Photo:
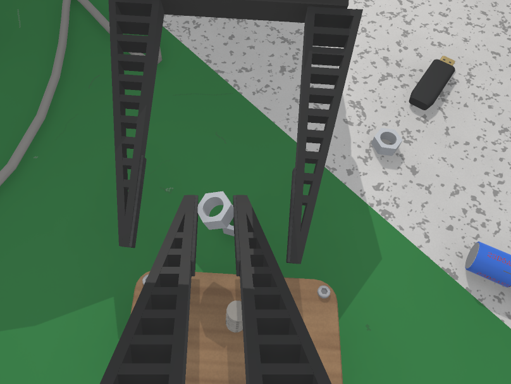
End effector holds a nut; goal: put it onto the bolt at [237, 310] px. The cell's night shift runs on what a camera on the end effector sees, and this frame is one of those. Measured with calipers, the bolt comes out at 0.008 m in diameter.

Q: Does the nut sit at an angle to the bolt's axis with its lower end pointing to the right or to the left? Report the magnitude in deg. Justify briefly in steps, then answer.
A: Lower end at (219, 214)
10 mm back along its center line: (210, 202)
If it were straight, that would be at (219, 202)
The difference has a component of 9.4 px to the left
At about 2.62 px/mm, that's 9.4 / 2.62 = 3.6 mm
Its top leans asin(3.6 / 10) = 21° that way, so its lower end points to the right
Final answer: Right, 21°

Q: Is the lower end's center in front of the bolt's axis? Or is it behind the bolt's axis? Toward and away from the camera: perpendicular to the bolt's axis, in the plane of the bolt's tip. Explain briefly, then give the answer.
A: Lower end at (219, 214), bolt at (237, 310)
Gap along the axis ≈ 4.6 mm
Pushed straight on, it lands at (219, 219)
Its miss has a component of 89.3 px away from the viewer
Scale that way ≈ 2.45 px/mm
Offset = 89.3 / 2.45 = 36.4 mm
Final answer: Behind

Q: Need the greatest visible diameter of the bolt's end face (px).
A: 21 px

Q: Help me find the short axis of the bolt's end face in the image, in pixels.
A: 20 px

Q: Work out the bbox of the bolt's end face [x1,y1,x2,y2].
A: [226, 300, 247, 321]

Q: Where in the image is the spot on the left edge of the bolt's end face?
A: (226, 309)

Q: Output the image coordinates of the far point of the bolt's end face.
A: (237, 300)

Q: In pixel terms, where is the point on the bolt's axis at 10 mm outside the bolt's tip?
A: (238, 302)

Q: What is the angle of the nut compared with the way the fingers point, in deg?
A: 65°

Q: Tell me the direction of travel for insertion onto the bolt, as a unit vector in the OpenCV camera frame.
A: [0.00, 0.54, 0.84]

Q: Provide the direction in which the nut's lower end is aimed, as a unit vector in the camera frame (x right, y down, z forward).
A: [0.36, 0.52, 0.78]

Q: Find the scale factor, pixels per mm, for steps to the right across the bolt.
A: 2.7
